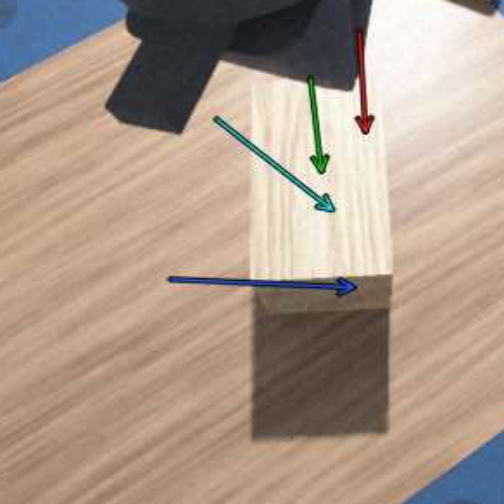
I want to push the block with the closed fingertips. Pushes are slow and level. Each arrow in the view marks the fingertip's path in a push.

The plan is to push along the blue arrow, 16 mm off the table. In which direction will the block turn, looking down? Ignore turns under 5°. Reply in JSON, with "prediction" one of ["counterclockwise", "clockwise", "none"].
{"prediction": "counterclockwise"}

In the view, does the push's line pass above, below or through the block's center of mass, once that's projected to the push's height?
Below it

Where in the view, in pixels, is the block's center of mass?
(323, 198)

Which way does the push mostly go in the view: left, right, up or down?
right

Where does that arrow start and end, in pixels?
From (170, 279) to (353, 287)
